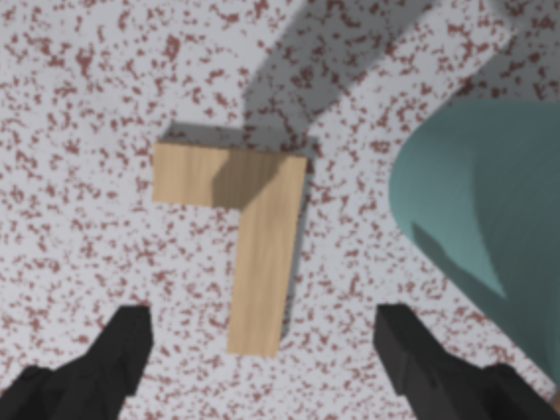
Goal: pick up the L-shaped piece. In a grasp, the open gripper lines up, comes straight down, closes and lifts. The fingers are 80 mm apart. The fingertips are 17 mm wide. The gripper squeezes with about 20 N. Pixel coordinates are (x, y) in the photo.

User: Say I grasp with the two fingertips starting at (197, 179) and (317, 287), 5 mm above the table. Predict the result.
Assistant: A finger hits the L-shaped piece on the way in.
